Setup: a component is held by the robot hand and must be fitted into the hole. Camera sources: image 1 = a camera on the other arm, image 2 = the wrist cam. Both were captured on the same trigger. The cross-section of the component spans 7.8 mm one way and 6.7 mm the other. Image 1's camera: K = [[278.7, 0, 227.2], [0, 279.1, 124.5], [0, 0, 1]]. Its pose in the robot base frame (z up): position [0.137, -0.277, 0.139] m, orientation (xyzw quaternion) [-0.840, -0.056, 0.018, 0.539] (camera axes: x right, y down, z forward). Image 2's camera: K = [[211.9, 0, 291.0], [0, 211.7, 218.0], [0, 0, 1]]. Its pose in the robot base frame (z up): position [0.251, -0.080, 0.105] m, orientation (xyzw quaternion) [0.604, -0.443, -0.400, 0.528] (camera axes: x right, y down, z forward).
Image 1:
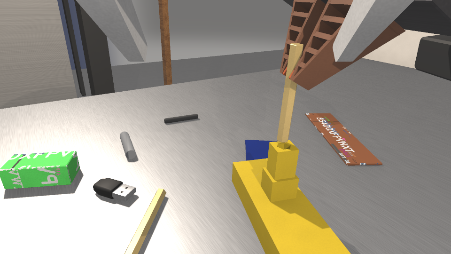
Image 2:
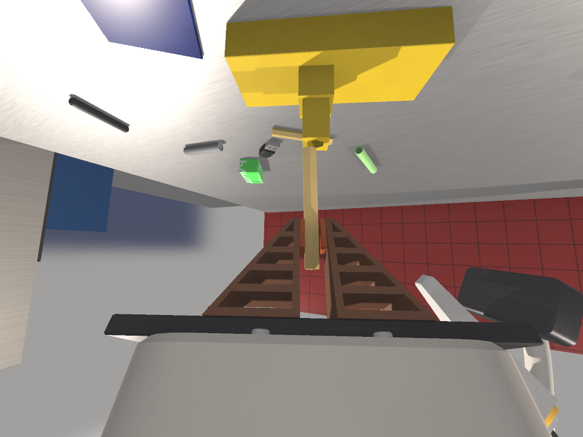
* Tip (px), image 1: [282, 140]
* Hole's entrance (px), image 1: [283, 145]
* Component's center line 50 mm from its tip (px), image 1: [294, 61]
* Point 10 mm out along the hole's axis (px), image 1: [285, 131]
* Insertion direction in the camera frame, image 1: [-0.03, 0.91, 0.42]
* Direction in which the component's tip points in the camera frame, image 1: [-0.05, 0.90, 0.44]
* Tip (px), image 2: [309, 149]
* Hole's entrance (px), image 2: [315, 144]
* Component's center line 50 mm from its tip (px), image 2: [311, 248]
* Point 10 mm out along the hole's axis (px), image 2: [315, 163]
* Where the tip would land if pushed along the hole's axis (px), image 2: [309, 144]
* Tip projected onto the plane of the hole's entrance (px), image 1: [282, 143]

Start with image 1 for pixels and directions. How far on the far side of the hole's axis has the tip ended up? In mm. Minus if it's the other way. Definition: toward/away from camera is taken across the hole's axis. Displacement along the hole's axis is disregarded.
2.8

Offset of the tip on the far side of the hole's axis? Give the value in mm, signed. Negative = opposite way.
2.8

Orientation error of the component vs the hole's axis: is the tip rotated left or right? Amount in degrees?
Left, 1.3°

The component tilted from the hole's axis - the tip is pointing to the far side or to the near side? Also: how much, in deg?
Far side, 1.0°
